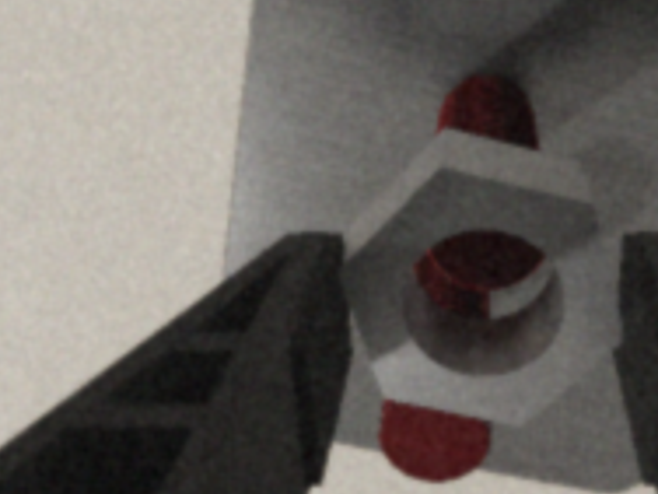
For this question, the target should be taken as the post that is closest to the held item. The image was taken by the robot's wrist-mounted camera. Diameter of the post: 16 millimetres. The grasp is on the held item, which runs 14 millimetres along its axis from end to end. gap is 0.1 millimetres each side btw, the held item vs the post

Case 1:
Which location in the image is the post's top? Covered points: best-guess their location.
x=488, y=235
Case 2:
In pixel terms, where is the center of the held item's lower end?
x=482, y=253
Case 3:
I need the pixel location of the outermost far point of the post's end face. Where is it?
x=488, y=289
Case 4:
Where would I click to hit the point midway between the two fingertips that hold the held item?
x=482, y=295
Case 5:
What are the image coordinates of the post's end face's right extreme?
x=548, y=235
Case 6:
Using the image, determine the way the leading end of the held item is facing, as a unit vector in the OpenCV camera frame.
[0.00, -0.47, 0.88]
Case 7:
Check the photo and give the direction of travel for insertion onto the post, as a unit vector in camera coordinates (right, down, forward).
[0.00, -0.50, 0.86]
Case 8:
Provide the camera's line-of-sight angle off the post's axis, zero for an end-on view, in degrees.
24
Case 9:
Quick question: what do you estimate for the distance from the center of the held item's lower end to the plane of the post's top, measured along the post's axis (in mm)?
7.6
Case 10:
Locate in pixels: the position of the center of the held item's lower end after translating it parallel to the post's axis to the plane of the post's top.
x=482, y=226
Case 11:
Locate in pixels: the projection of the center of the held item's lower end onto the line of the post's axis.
x=488, y=263
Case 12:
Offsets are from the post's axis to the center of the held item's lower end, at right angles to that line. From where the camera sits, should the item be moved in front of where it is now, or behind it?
behind
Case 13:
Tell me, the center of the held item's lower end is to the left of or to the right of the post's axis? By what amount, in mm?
0.6 mm left
